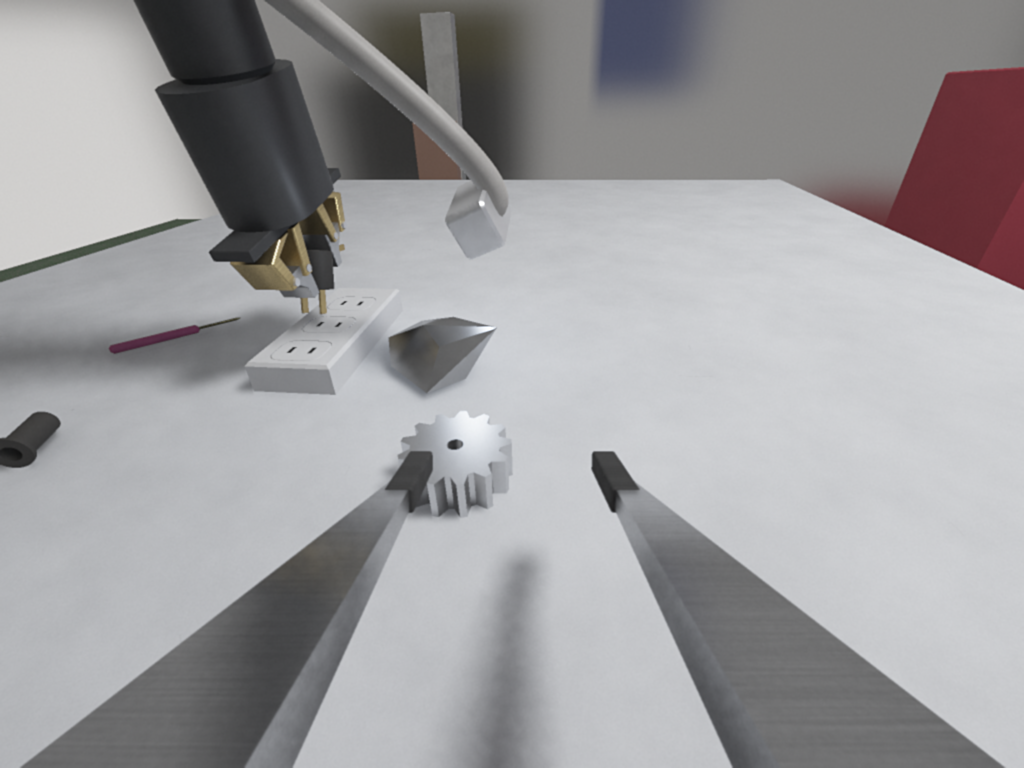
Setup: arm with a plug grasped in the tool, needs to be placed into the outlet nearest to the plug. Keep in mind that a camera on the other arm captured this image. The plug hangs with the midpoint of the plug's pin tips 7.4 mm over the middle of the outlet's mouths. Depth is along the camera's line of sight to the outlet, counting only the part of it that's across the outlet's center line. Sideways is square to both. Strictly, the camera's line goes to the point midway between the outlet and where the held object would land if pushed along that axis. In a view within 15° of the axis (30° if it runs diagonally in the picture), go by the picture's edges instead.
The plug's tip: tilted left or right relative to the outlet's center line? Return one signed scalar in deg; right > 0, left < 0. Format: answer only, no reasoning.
-10.2
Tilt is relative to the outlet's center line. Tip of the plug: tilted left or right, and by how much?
Left by 10.2°
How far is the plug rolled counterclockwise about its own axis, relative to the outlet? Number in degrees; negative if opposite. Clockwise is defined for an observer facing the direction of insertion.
-1.5
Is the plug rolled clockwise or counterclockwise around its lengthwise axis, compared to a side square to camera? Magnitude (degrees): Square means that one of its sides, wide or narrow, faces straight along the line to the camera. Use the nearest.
31.2° clockwise
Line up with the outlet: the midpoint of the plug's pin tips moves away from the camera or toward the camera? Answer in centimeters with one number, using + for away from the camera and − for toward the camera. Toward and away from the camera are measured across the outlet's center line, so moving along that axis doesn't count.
-0.47
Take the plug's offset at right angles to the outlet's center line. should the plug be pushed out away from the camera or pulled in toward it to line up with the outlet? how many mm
pulled in toward the camera, 4.7 mm
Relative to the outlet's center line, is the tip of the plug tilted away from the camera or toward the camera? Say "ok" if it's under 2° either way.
toward
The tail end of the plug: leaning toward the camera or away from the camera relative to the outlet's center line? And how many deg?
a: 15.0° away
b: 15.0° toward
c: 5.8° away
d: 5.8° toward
a
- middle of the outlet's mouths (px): [329, 324]
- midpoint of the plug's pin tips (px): [314, 313]
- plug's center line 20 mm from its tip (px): [311, 282]
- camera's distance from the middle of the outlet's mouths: 32.6 cm
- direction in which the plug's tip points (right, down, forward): [-0.03, 0.97, 0.25]
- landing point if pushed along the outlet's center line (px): [317, 323]
